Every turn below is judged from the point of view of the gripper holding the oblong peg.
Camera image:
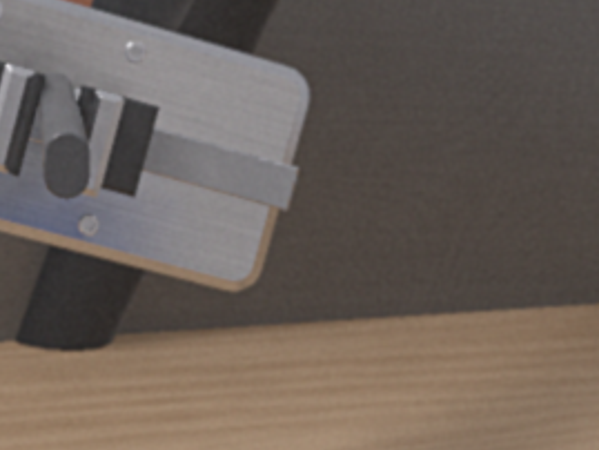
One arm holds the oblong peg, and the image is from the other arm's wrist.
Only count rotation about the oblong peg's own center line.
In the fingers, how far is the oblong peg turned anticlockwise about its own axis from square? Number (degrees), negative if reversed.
-13
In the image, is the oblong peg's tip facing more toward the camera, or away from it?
Toward
